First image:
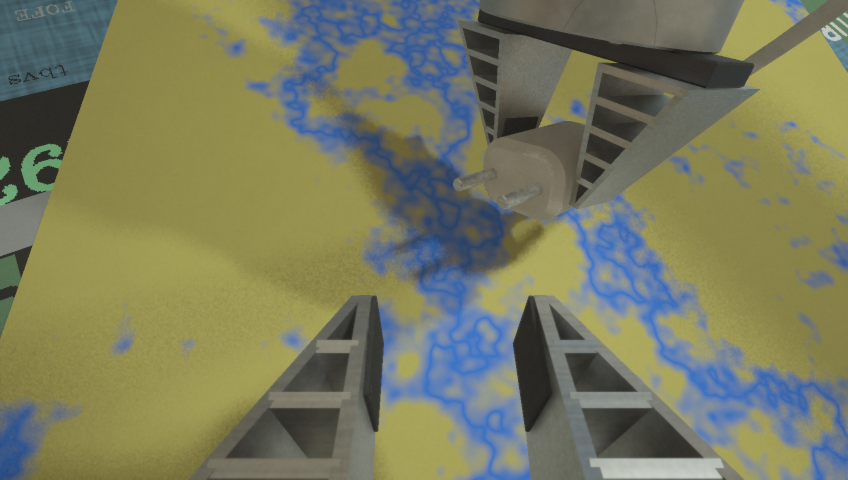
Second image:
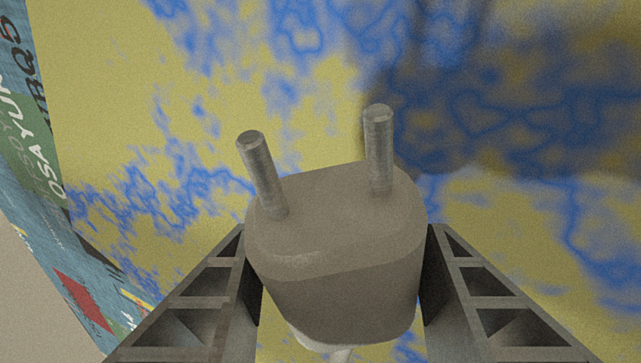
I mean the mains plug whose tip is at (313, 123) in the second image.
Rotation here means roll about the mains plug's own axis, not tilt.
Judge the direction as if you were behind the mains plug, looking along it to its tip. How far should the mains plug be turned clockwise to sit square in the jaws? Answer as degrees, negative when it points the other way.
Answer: -8
